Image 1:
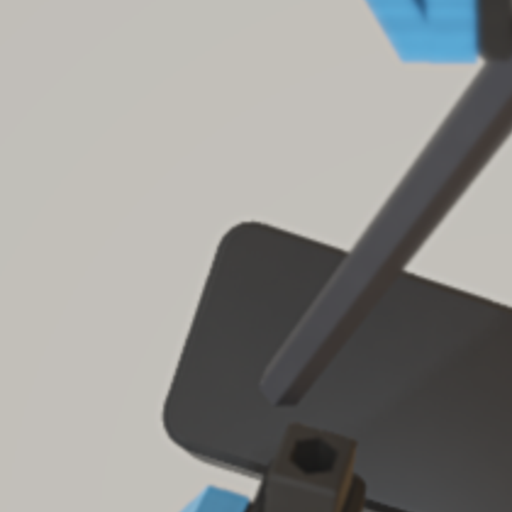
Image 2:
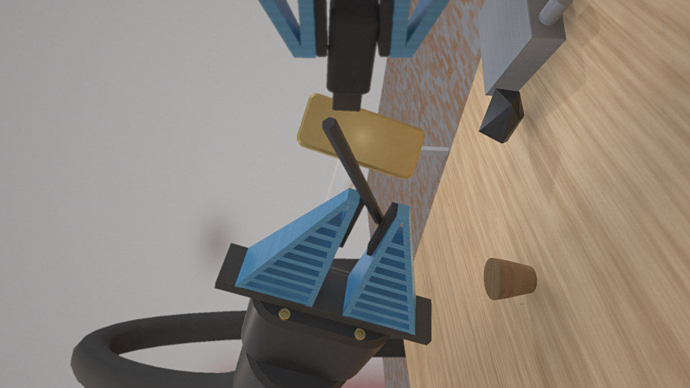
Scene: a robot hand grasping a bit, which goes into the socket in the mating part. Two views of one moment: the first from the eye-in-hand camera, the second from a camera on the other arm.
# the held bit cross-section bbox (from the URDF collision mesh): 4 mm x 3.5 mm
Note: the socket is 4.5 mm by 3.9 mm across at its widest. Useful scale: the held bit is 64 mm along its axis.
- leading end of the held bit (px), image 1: (280, 388)
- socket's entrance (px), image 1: (313, 455)
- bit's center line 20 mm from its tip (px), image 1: (368, 271)
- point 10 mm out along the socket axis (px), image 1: (323, 378)
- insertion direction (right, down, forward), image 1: [-0.19, 0.59, 0.78]
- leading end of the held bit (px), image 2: (328, 122)
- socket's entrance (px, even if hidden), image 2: (346, 101)
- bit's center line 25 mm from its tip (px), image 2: (354, 171)
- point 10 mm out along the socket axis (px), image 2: (343, 131)
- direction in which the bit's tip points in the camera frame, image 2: [-0.27, -0.41, -0.87]
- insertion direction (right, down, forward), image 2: [0.06, -0.57, -0.82]
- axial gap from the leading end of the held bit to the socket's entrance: 6 mm
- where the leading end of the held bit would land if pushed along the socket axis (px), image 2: (329, 104)
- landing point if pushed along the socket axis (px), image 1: (275, 433)
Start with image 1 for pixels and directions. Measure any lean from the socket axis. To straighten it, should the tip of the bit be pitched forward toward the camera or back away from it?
The tip should be pitched forward toward the camera.
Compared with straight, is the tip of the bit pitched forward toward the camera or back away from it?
The tip is pitched back away from the camera.
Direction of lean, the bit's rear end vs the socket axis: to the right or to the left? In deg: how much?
16.4° right
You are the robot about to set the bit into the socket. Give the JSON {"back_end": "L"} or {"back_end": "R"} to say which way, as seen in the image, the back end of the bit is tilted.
{"back_end": "R"}
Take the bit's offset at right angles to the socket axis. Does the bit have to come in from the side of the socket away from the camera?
Yes
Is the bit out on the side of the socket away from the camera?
Yes
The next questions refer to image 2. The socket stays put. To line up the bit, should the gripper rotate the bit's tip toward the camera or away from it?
Rotate the tip 10.4° away from the camera.
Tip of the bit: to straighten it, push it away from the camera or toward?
Away
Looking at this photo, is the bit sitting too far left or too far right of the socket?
It's sitting too far left.
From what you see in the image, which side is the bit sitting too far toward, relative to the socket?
The left
